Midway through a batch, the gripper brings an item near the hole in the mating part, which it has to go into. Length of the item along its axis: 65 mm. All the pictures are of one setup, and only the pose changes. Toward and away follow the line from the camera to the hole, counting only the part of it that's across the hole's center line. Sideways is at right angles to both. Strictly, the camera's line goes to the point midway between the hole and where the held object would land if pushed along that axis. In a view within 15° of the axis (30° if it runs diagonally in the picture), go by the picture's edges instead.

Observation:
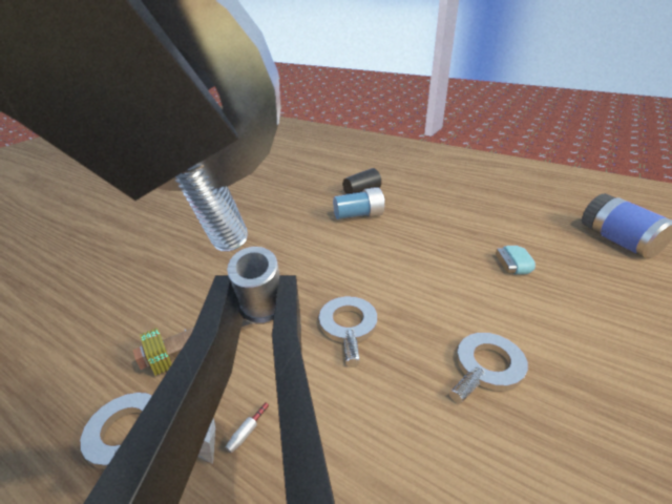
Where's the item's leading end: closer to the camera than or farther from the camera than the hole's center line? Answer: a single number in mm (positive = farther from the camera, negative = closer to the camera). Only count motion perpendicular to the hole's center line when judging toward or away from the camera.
-3
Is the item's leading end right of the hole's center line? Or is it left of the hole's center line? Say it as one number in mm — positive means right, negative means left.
-4

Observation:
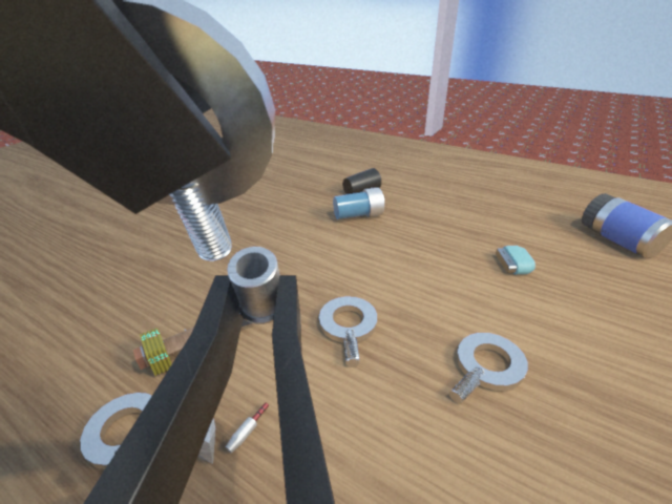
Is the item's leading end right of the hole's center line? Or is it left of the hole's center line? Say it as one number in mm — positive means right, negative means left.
-9
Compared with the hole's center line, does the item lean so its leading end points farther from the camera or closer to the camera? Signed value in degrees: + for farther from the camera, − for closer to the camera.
0

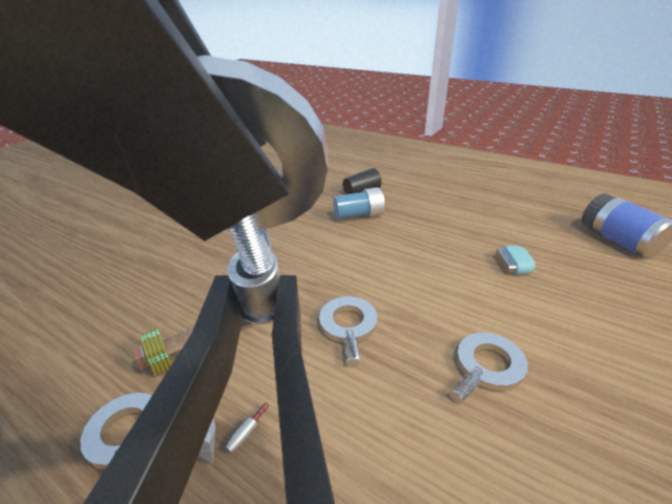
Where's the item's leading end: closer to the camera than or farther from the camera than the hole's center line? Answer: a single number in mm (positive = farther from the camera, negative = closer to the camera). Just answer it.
0
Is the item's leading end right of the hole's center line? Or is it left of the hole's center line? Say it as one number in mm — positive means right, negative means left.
2
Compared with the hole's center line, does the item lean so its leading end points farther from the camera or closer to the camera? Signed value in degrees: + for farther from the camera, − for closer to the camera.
2

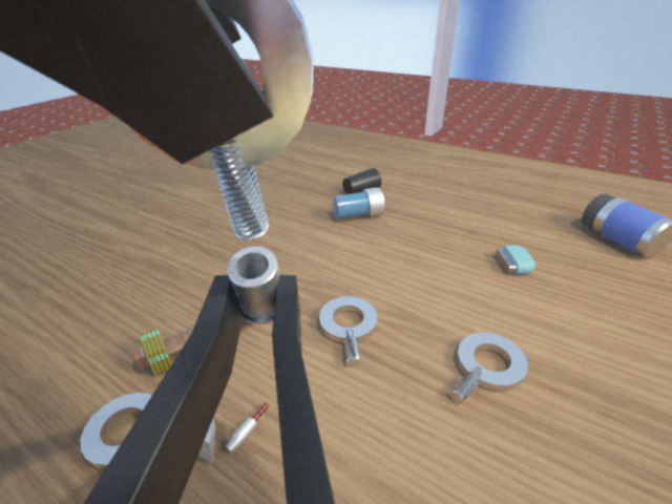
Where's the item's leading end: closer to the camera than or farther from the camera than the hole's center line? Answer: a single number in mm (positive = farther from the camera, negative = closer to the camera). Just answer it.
-1
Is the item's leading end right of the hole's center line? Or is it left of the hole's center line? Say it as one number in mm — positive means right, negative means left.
3
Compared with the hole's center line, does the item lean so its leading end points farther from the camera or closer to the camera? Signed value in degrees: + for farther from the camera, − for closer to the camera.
-13

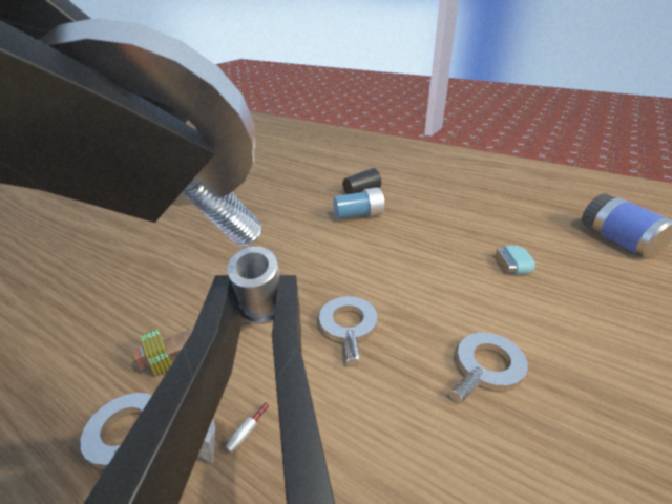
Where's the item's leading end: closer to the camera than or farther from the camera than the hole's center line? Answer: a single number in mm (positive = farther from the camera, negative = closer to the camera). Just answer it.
5
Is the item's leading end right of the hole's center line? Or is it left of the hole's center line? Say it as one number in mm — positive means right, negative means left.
1
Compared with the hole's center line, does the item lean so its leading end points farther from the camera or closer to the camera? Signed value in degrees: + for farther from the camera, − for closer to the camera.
1

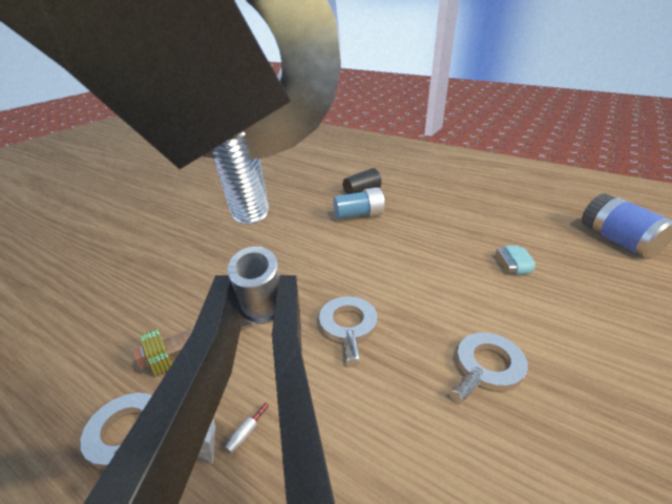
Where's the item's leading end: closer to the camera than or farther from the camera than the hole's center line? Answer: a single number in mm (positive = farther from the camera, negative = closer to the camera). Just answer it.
-2
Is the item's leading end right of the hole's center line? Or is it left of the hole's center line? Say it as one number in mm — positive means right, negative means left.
4
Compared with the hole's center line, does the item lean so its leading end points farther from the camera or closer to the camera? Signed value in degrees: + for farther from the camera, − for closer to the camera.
4

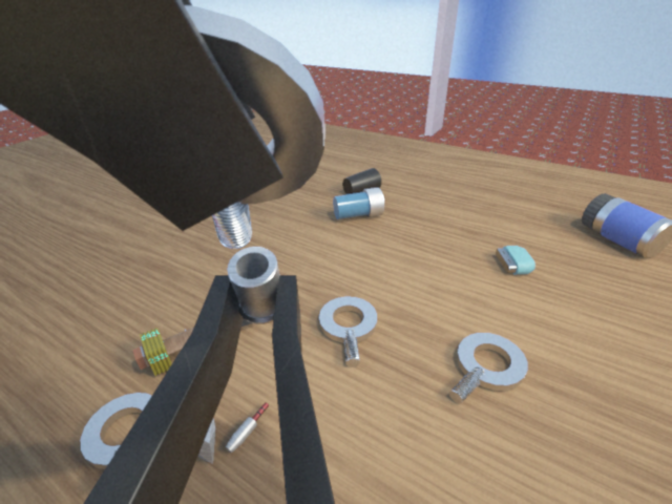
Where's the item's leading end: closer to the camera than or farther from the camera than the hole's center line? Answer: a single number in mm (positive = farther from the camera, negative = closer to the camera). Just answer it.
3
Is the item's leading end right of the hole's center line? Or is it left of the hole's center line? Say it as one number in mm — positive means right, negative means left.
-2
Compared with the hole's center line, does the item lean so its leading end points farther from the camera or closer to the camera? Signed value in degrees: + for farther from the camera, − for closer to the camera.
11

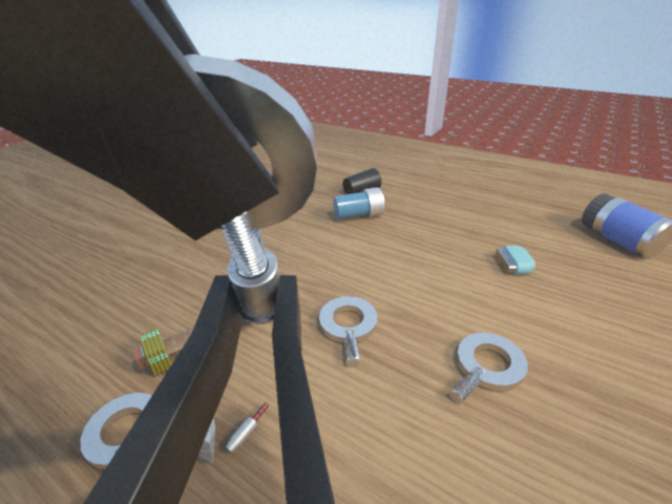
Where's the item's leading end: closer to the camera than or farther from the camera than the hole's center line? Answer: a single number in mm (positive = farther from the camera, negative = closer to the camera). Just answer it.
0
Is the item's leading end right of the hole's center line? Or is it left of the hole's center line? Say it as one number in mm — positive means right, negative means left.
0
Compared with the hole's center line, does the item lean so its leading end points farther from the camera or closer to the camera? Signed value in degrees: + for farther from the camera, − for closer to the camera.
0
